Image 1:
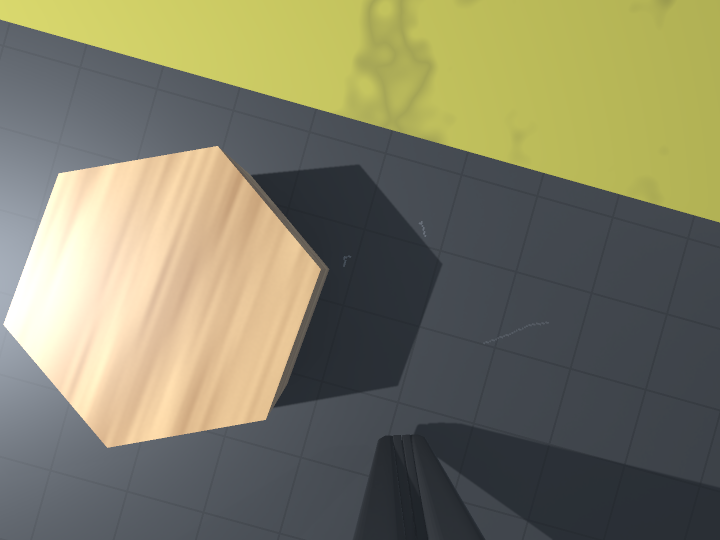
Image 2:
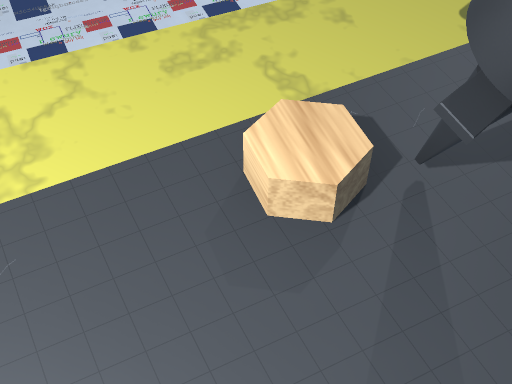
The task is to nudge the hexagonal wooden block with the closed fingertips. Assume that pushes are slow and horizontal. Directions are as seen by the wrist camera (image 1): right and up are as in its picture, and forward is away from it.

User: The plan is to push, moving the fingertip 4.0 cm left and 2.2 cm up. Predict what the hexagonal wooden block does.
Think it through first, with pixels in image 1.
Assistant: The push goes from (401, 440) to (248, 358).
In image 1, it goes mostly left.
The center of mass is at (188, 293). Projected to the push's height, it's at (196, 291).
The push's line passes below the center of mass.
Pushing left, below the center of mass, turns it clockwise.
Answer: It slides, and turns clockwise by about 10° (seen from above).
